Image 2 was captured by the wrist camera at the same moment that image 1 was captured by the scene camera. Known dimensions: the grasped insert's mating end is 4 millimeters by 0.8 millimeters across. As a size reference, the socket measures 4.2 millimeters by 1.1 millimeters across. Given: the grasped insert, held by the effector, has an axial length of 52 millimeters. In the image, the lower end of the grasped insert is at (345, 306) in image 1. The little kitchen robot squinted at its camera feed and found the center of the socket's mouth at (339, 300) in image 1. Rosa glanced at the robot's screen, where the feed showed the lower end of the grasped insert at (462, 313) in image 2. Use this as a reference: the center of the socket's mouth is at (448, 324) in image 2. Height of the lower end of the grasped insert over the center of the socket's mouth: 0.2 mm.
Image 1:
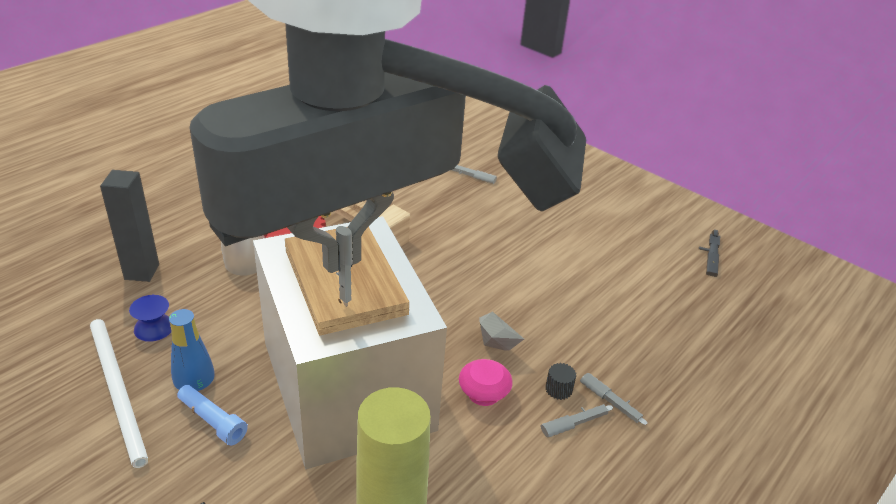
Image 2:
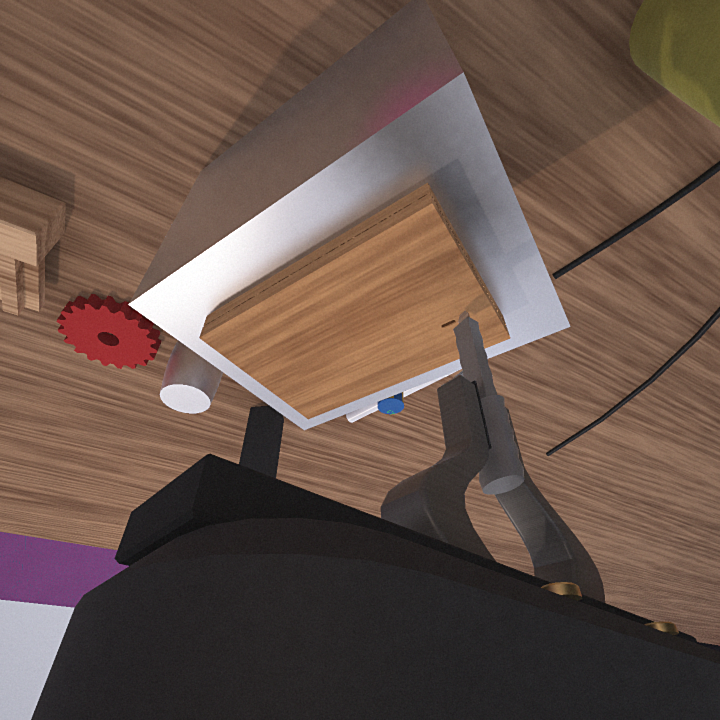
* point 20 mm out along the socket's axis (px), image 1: (339, 273)
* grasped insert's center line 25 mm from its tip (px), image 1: (344, 271)
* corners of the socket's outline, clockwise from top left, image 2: (441, 325), (454, 320), (455, 322), (442, 328)
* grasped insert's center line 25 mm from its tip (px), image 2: (478, 381)
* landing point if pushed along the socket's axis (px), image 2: (462, 312)
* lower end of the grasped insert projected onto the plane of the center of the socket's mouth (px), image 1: (345, 306)

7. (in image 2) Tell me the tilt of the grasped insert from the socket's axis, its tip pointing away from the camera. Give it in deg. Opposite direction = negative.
0.0

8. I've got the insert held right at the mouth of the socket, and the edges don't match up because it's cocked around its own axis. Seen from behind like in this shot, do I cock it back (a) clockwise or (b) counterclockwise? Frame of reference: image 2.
a

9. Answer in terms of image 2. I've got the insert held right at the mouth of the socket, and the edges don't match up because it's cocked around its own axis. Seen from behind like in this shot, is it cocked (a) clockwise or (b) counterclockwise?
b

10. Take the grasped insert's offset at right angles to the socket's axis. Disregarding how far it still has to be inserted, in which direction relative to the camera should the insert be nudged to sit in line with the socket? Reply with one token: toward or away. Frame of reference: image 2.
away

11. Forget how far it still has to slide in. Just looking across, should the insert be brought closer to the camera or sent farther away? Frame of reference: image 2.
farther away

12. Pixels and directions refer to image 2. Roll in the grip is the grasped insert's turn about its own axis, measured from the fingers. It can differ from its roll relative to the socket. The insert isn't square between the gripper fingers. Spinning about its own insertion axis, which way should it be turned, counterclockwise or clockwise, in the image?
clockwise

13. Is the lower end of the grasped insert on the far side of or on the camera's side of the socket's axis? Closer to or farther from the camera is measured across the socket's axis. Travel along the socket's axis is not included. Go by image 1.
camera's side
